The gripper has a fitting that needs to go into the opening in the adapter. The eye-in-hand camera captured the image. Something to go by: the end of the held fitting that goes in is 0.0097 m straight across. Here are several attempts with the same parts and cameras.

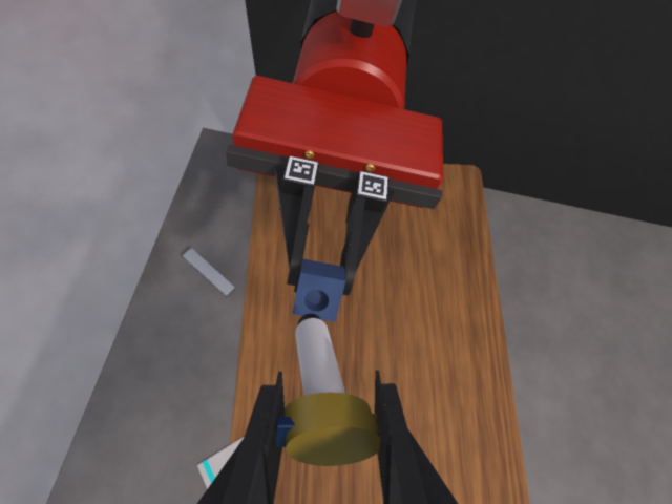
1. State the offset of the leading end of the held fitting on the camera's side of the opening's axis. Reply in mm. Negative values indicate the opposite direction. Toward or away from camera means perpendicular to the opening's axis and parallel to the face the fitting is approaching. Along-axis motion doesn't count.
0.8

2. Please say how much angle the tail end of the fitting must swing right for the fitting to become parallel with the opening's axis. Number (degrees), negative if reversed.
-9
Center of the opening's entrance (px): [316, 300]
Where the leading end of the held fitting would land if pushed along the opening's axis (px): [311, 298]
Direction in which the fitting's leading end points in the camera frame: [-0.17, -0.36, 0.92]

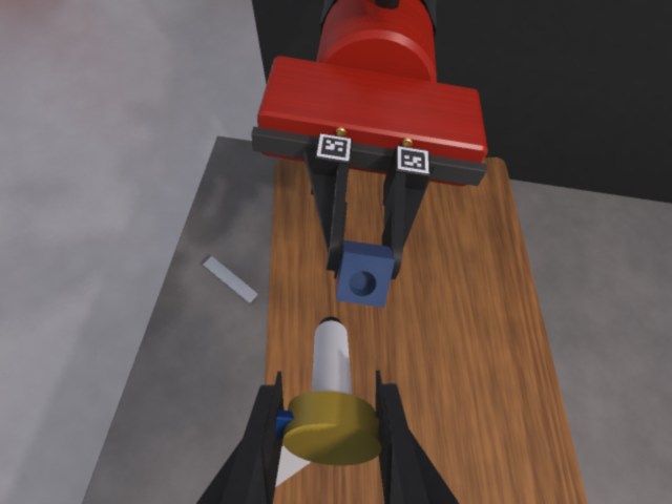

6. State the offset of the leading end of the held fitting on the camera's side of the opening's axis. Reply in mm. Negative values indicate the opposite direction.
-15.8

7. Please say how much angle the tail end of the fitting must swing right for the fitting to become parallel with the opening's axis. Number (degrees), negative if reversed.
-1
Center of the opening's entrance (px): [362, 283]
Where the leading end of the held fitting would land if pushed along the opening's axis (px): [330, 320]
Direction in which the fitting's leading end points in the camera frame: [-0.02, -0.33, 0.94]

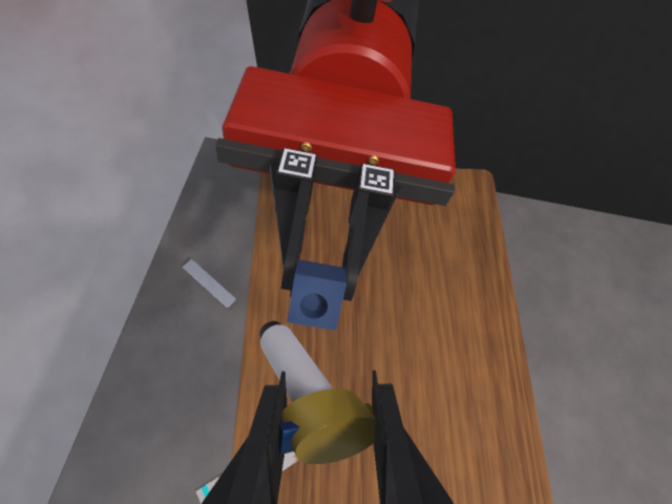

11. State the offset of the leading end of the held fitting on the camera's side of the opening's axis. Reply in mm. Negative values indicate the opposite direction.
-12.8

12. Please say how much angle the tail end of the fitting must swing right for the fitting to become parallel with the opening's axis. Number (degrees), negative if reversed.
-25
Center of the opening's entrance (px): [313, 306]
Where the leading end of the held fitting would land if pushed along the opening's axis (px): [272, 327]
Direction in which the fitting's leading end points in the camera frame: [-0.44, -0.30, 0.85]
